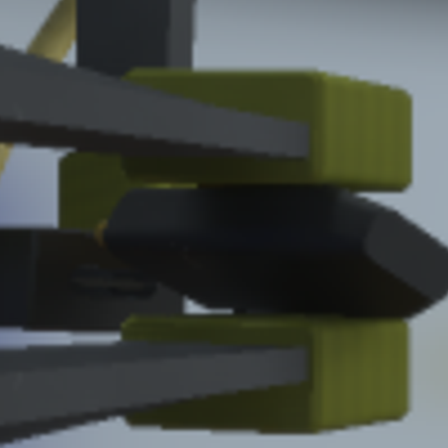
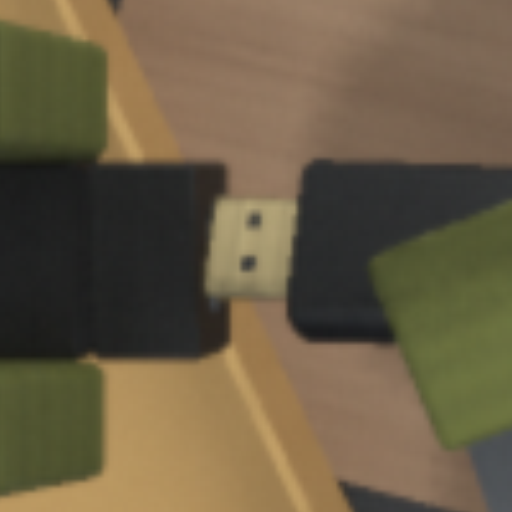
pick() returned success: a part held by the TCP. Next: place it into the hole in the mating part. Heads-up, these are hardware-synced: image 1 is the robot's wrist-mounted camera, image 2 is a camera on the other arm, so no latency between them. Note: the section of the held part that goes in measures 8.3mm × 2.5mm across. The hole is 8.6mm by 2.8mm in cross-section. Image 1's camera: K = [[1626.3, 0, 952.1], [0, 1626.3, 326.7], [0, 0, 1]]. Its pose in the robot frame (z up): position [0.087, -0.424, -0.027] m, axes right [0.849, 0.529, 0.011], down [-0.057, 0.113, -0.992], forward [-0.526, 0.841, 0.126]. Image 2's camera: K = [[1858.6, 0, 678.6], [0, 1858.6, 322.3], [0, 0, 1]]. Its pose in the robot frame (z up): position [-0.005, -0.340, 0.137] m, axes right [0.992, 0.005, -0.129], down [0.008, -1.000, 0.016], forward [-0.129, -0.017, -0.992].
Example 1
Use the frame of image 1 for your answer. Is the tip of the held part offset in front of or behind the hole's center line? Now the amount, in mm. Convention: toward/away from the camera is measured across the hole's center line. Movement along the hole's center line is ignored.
Behind, 1.3 mm

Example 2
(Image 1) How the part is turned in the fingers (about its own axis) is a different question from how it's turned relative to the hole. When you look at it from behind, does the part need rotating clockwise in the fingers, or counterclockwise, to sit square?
counterclockwise

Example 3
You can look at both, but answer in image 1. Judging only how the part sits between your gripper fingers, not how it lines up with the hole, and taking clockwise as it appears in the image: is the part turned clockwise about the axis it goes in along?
Yes

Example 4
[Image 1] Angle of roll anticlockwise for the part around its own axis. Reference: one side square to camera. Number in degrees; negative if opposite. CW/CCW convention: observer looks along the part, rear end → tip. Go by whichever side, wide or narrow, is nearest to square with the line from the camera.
-29

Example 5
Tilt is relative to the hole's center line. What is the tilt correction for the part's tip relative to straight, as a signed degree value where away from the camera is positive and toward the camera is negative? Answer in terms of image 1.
-2°

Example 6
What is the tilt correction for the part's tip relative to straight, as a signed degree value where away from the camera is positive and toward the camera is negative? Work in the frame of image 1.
-2°

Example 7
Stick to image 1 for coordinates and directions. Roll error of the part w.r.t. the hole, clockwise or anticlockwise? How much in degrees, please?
Clockwise, 25°

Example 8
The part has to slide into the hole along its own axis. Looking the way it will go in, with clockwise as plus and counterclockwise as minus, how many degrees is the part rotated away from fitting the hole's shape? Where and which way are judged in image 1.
+25°

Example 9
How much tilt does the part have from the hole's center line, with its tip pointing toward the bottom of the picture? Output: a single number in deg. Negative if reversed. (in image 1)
0
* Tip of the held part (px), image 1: (132, 249)
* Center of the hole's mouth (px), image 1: (113, 283)
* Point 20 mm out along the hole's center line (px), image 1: (243, 288)
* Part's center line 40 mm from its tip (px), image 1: (401, 255)
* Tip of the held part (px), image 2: (212, 246)
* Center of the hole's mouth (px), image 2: (213, 259)
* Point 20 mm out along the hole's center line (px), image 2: (464, 260)
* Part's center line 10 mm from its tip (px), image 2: (340, 251)
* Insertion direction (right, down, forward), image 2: [-1.00, -0.01, 0.03]
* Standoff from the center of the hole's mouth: 0.9 mm
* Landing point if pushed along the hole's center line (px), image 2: (201, 246)
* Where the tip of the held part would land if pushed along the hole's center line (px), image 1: (127, 249)
